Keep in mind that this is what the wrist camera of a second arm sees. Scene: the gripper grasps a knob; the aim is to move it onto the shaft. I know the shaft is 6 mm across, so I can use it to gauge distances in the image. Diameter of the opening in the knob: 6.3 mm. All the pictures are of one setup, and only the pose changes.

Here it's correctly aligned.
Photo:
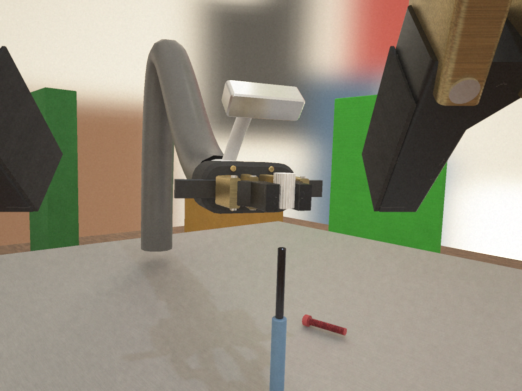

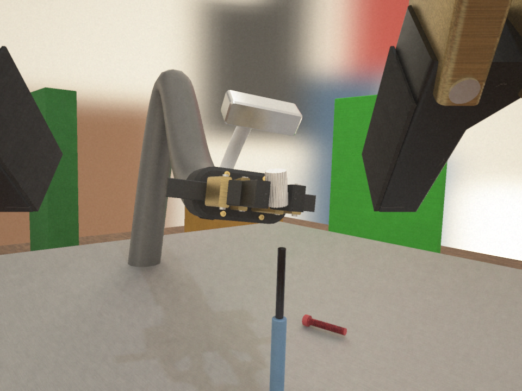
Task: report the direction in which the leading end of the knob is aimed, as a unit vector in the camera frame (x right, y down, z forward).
[0.05, 0.96, 0.27]

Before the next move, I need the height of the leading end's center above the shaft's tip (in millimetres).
31

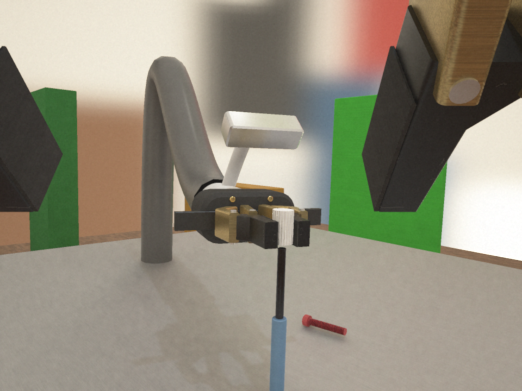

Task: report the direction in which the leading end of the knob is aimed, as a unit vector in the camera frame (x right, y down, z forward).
[-0.03, 0.99, 0.10]

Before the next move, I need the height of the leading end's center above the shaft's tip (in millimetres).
3

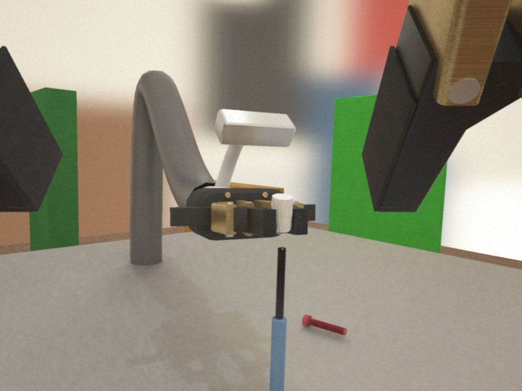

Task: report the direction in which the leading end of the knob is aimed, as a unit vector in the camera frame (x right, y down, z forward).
[-0.06, 0.95, 0.29]

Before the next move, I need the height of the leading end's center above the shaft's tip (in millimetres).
13

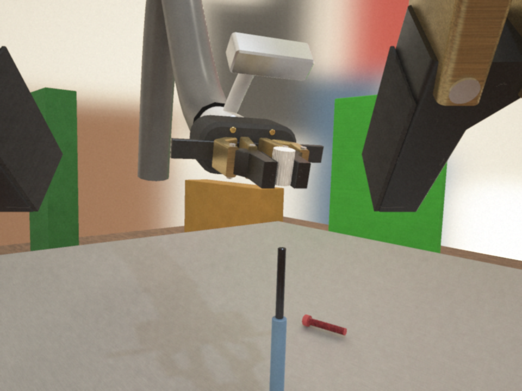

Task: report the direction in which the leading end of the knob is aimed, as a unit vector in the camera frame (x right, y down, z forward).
[-0.12, 0.94, 0.31]

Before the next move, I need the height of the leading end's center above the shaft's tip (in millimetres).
46
